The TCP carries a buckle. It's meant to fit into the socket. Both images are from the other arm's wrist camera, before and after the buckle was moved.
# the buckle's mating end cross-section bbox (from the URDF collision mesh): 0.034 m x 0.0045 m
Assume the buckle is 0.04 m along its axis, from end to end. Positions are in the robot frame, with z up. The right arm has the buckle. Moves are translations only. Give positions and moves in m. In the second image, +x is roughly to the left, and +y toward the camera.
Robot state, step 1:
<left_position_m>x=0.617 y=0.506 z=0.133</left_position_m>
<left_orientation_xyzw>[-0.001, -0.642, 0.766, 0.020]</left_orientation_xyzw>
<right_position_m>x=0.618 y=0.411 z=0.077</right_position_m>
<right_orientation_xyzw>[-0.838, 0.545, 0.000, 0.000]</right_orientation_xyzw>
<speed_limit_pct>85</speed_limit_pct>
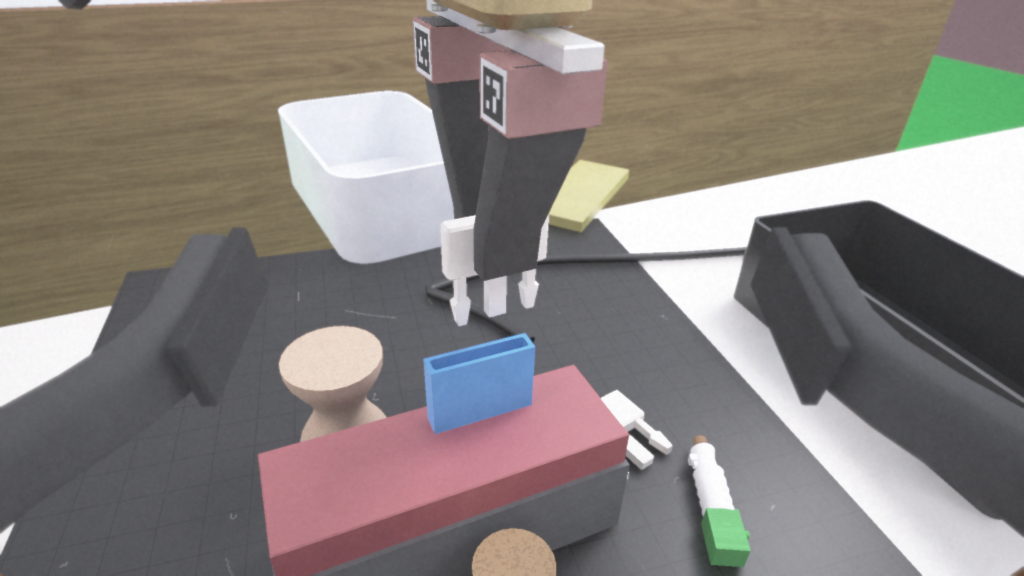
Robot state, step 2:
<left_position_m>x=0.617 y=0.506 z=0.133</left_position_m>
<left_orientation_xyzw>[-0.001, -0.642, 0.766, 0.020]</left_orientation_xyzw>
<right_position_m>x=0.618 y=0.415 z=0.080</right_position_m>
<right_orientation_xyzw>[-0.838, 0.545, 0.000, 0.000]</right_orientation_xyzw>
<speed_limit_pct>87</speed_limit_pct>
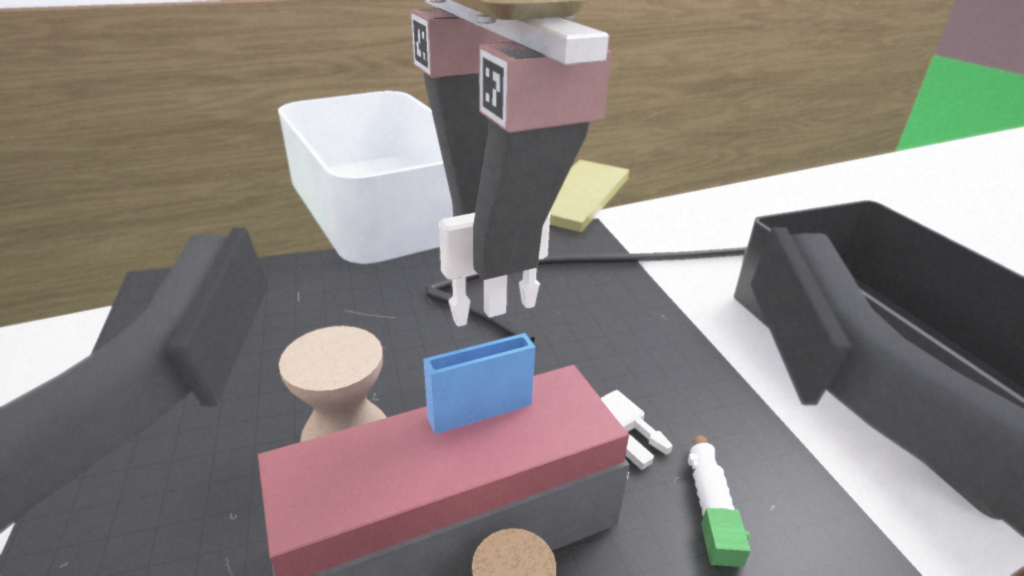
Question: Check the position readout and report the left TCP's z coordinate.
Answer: 0.133 m
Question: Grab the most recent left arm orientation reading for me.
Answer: [-0.001, -0.642, 0.766, 0.020]
